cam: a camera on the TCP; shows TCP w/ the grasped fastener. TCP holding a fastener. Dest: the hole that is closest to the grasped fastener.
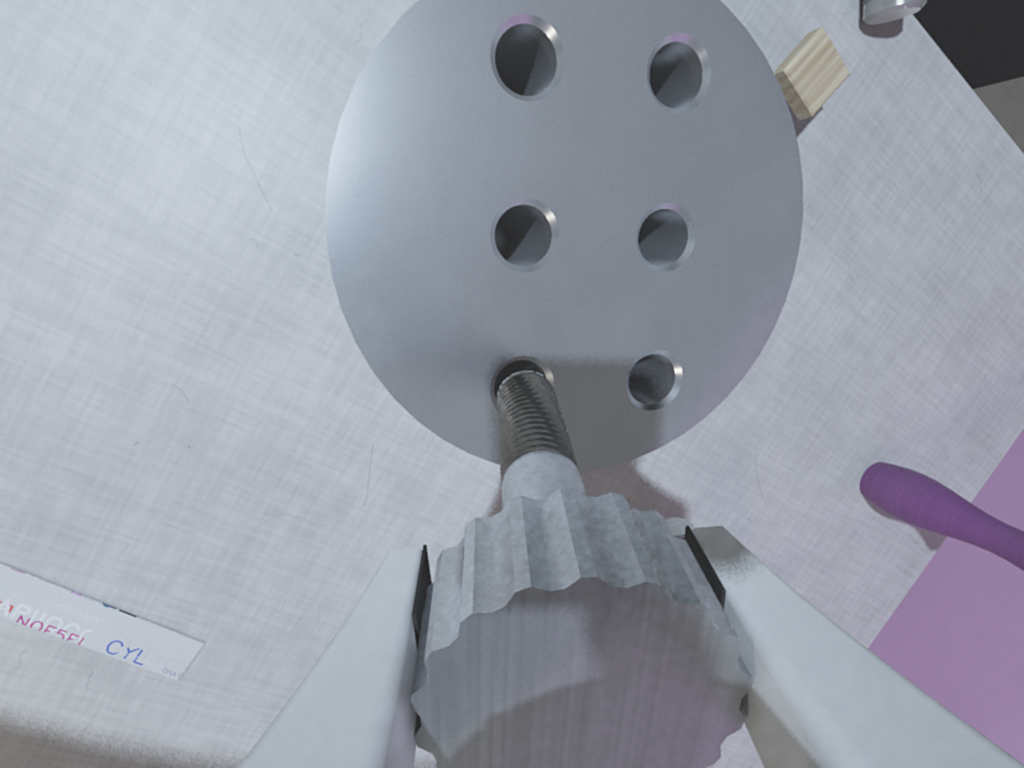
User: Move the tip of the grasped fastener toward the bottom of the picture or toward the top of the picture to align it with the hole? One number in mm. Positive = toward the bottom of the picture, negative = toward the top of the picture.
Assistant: 2.9
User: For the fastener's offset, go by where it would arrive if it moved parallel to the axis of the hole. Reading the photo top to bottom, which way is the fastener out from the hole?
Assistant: Toward the top
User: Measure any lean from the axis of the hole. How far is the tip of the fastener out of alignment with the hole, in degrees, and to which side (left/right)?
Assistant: 12 degrees, right
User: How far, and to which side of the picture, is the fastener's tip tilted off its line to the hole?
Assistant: 12° to the right
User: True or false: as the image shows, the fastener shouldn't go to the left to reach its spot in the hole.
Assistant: True
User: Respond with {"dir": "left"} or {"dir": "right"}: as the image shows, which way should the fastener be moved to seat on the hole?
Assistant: {"dir": "right"}
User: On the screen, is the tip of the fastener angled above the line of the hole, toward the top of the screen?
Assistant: Yes
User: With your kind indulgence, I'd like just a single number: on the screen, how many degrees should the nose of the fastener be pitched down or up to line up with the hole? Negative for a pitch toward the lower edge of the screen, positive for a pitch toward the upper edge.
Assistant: -7°
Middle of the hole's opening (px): [522, 388]
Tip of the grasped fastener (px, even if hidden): [525, 397]
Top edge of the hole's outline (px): [522, 361]
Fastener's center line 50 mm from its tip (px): [540, 477]
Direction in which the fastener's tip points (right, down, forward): [-0.05, -0.37, 0.93]
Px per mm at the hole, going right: 2.6
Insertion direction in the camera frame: [-0.26, -0.25, 0.93]
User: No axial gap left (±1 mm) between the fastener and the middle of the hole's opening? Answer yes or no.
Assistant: No
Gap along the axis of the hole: 21.1 mm
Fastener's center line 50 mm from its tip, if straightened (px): [582, 452]
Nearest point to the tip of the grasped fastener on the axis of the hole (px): [539, 404]
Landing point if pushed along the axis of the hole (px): [510, 381]
